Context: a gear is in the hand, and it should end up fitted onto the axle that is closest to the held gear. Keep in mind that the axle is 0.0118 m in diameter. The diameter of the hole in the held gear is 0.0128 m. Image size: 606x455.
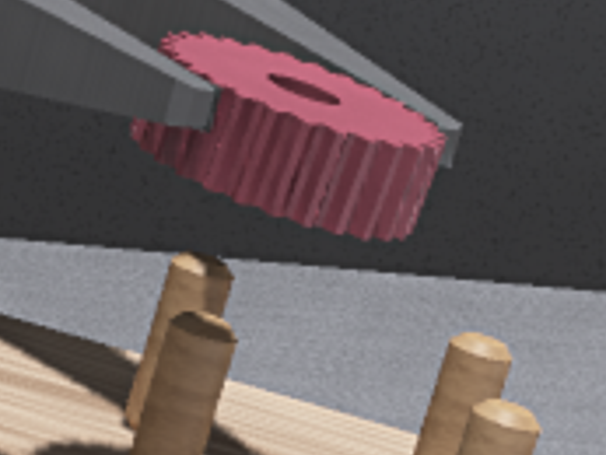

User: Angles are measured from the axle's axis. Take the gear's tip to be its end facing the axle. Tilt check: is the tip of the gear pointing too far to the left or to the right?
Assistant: left

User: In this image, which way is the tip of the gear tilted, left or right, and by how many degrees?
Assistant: Left, 3 degrees

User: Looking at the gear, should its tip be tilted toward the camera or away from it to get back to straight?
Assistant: toward

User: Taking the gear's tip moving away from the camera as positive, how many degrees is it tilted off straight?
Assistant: 3°

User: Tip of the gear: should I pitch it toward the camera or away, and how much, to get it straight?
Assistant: Toward, 3°

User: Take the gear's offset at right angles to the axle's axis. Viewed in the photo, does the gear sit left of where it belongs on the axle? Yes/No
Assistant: No
